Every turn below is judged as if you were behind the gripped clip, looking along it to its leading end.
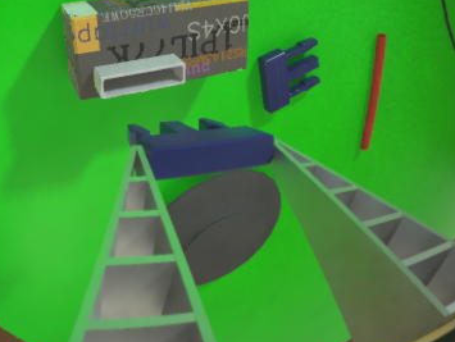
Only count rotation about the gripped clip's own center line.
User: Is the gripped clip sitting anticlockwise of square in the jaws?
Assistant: yes
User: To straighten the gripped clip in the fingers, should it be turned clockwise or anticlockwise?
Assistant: clockwise
